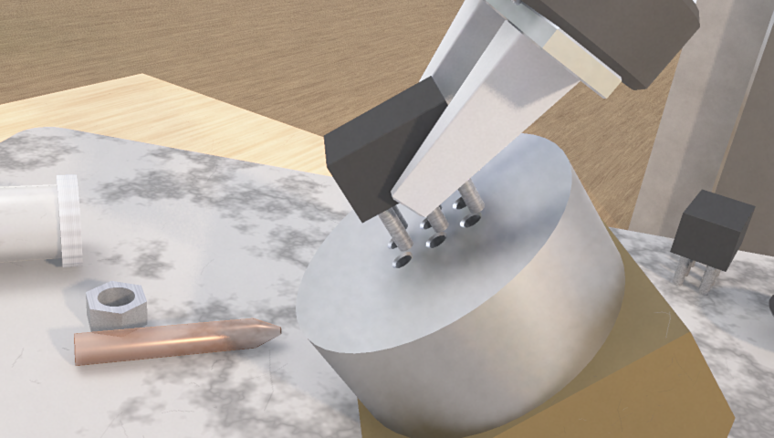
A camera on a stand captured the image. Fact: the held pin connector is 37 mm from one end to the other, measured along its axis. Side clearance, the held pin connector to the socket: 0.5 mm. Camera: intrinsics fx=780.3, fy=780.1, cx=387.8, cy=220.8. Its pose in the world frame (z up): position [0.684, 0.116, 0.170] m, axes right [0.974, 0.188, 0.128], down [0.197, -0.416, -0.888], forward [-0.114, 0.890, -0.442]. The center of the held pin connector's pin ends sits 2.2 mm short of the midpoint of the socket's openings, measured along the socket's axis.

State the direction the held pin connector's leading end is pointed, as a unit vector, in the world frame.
[0.56, 0.15, -0.81]
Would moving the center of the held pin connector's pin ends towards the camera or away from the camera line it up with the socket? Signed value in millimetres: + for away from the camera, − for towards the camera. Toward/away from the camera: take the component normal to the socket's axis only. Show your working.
Leading end at (438, 218), socket at (433, 230)
Gap along the axis ≈ 2.2 mm
Pushed straight in, it lands at (442, 224)
Its miss has a component of 0.4 px away from the camera
Scale that way ≈ 1.58 px/mm
Offset = 0.4 / 1.58 = 0.3 mm
Answer: -0.3
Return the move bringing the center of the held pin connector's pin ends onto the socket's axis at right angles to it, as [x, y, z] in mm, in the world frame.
[-2.3, -1.4, -2.1]
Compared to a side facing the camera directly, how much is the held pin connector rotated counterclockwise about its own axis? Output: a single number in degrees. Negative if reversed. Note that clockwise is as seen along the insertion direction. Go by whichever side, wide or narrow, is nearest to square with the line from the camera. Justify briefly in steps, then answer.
Across its leading end, its midline runs from (399, 239) to (478, 197)
Square to the camera, that would run from (399, 241) to (477, 196)
So it's rolled about 4° clockwise
Answer: -4
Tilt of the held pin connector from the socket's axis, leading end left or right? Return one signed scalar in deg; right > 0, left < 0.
-3
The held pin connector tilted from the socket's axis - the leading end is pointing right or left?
Left
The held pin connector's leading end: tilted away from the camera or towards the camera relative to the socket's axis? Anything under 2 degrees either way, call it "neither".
neither
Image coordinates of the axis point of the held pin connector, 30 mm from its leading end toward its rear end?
(392, 138)
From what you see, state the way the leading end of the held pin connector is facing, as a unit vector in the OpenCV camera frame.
[0.47, 0.77, 0.43]
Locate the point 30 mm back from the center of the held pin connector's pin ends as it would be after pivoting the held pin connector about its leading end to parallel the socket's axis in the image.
(387, 142)
